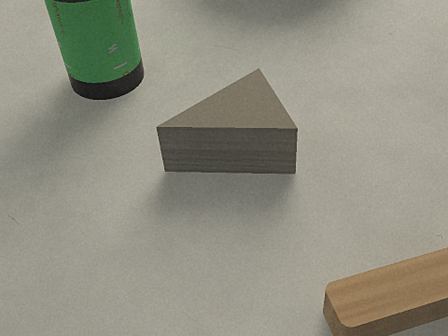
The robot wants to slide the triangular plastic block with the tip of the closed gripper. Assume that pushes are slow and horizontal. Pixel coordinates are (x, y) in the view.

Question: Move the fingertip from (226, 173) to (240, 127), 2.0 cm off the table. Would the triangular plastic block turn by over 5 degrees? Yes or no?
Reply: No
